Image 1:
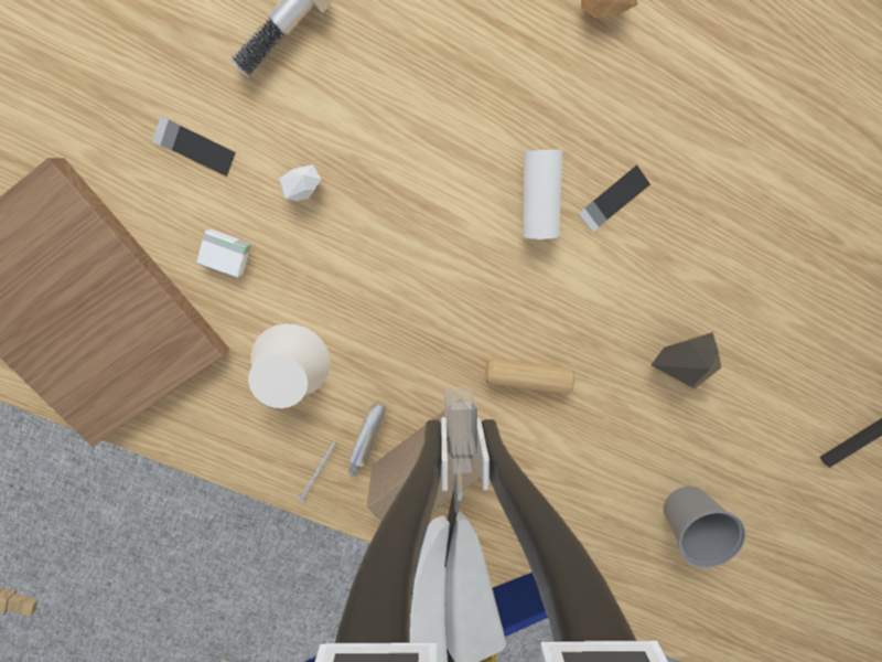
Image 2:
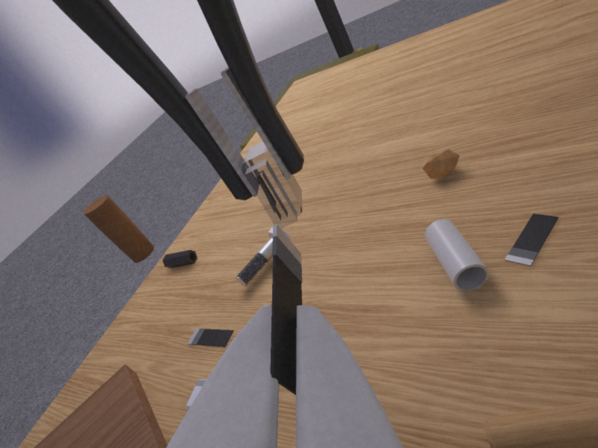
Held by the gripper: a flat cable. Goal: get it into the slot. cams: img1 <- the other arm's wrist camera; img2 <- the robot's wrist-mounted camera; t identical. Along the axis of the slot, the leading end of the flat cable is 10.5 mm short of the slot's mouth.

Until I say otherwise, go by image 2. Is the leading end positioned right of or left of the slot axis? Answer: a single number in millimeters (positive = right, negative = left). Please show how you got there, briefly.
Leading end at (287, 240), slot at (271, 198)
Gap along the axis ≈ 10.5 mm
Pushed straight in, it lands at (288, 222)
Its miss has a component of 19.1 px right
Scale that way ≈ 3.47 px/mm
Offset = 19.1 / 3.47 = 5.5 mm
So: 5.5
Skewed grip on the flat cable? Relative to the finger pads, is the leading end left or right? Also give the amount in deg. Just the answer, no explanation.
2 deg left
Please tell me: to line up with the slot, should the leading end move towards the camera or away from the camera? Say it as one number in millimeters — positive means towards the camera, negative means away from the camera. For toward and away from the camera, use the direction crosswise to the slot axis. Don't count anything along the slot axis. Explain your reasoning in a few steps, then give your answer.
Image 2: leading end at (287, 240), slot at (271, 198)
Image 1: leading end at (460, 478), slot at (460, 461)
Let g be the gap along the axis, d the offset away from image 2's camera, and s the offset to the right in image 2
s ≈ 5.5 mm
In image 2 it looks 10.3 mm out along the axis: 0.4 g + 0.92 d - 0.06 s = 10.3
In image 1 it looks 6.2 mm out along the axis: 0.92 g - 0.3 d - 0.24 s = 6.2
Solving: g = 10.5 mm, d = 7.0 mm
So: 7.0
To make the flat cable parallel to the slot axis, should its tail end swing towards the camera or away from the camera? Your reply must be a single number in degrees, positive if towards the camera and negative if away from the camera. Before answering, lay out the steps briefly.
Leading end at (287, 240)
30 mm back along its center line: (288, 344)
If it were straight, that would be at (283, 311)
The difference has a component of 37.9 px away from the camera
At about 3.69 px/mm, that's 37.9 / 3.69 = 10.3 mm
Its tail end leans asin(10.3 / 30) = 20° that way, so its leading end points towards the camera
So: 20
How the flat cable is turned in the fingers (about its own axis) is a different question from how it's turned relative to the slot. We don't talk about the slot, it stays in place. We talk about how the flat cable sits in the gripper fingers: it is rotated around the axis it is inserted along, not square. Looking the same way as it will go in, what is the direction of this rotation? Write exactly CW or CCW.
CCW
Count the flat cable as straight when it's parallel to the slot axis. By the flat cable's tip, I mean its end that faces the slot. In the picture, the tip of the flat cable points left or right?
left
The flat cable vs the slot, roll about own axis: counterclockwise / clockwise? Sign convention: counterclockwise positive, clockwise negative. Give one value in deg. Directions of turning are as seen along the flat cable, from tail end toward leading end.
0
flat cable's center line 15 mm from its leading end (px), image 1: (453, 508)
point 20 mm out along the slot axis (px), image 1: (460, 515)
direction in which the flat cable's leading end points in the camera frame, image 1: [0.14, -0.88, -0.46]
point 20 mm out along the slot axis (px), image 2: (266, 231)
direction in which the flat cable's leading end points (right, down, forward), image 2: [-0.03, -0.73, 0.68]
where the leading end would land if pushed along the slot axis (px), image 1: (460, 451)
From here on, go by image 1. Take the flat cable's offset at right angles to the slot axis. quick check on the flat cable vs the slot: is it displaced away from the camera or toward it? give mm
away from the camera, 9.0 mm
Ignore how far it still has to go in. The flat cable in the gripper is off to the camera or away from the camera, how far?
Away from the camera, 9.0 mm.
